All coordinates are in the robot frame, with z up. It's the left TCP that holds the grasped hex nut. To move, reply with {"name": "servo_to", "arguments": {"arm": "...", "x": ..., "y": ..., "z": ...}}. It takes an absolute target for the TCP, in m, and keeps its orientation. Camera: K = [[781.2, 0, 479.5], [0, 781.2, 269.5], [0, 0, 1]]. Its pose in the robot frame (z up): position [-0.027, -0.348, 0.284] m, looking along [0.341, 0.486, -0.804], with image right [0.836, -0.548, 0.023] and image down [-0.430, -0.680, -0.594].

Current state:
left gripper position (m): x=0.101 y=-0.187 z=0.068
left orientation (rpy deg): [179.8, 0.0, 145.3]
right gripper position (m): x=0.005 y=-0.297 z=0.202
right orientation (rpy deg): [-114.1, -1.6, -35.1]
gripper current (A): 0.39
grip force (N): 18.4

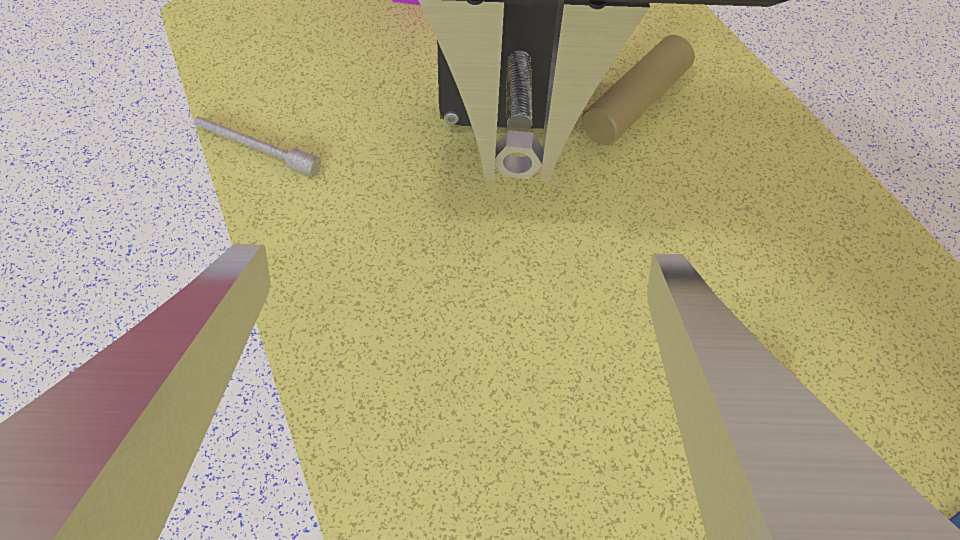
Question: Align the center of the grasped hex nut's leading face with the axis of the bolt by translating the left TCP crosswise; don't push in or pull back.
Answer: {"name": "servo_to", "arguments": {"arm": "left", "x": 0.101, "y": -0.187, "z": 0.071}}
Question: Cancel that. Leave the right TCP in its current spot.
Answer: {"name": "servo_to", "arguments": {"arm": "right", "x": 0.005, "y": -0.297, "z": 0.202}}
